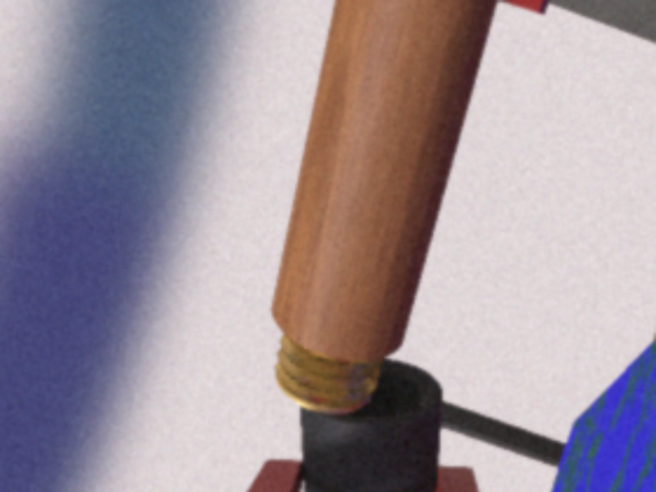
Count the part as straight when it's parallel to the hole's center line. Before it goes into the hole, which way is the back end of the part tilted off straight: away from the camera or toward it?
The back end is tilted 8° toward the camera.
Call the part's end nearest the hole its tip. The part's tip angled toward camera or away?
away
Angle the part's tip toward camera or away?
toward
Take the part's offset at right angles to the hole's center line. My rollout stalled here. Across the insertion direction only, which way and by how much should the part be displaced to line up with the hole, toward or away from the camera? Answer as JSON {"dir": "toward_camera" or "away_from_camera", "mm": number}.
{"dir": "away_from_camera", "mm": 6.0}
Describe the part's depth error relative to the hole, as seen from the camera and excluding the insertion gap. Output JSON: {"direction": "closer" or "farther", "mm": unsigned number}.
{"direction": "closer", "mm": 6.0}
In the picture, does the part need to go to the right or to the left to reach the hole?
It needs to go to the right.
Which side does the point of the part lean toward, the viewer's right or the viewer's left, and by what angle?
The viewer's left, 13°
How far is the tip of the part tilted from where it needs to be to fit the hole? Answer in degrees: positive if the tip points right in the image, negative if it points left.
-13°
